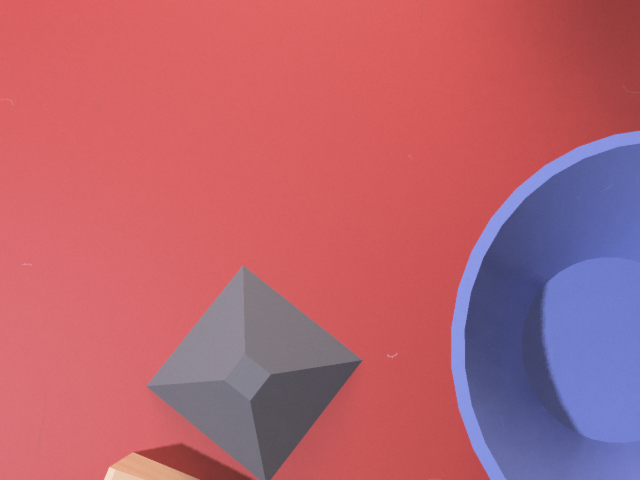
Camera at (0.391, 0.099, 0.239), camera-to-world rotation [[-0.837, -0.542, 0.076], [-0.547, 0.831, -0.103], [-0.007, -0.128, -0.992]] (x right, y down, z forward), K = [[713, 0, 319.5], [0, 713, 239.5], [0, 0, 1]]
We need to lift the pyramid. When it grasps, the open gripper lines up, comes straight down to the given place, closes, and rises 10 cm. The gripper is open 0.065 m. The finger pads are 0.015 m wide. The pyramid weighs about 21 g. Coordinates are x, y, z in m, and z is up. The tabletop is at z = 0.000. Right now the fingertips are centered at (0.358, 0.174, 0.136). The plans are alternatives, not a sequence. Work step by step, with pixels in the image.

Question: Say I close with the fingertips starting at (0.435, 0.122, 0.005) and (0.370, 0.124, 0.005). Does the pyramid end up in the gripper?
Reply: Open fingertips: (175, 316) and (337, 435)
Their height above the table: 0.005 m
Way in: clear.
The fingers overlap it by 0.016 m from their tips.
They meet a corner or a slope.
That's too steep for friction to hold.
Answer: No

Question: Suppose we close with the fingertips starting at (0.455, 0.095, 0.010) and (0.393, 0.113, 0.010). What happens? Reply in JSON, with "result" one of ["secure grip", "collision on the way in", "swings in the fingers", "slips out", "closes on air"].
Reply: Open fingertips: (167, 213) and (296, 366)
Their height above the table: 0.010 m
Way in: a finger hits the pyramid at (277, 384).
Answer: {"result": "collision on the way in"}
